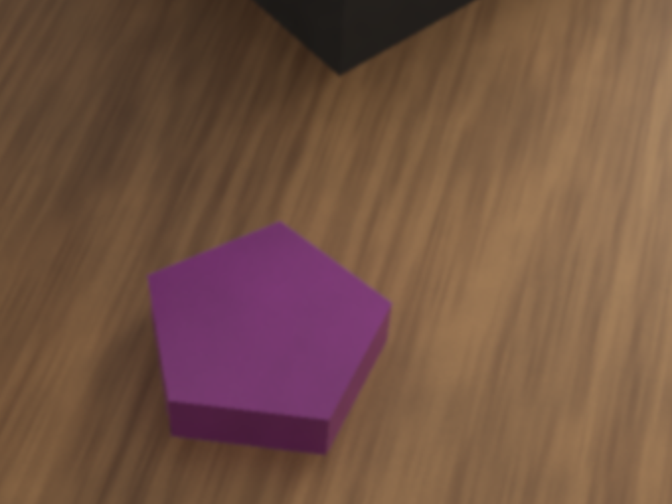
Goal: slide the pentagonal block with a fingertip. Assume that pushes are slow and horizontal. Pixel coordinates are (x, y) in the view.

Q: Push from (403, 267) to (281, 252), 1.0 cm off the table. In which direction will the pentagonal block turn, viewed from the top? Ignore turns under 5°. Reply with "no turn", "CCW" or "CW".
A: CCW
